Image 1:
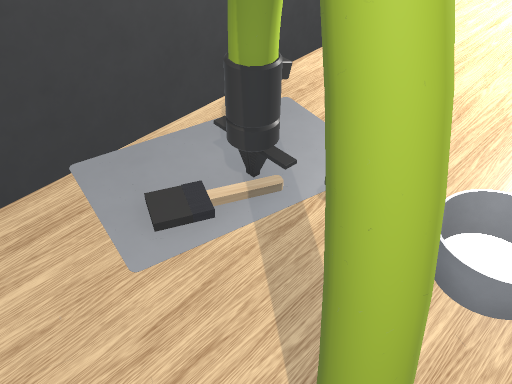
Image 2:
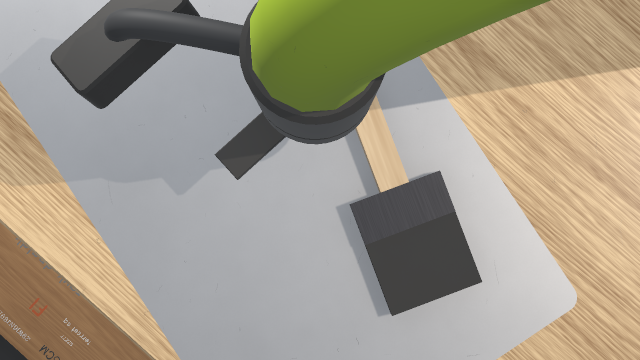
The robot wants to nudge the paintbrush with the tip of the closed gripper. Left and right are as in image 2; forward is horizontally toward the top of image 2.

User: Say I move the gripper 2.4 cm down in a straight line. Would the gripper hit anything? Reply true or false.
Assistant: true
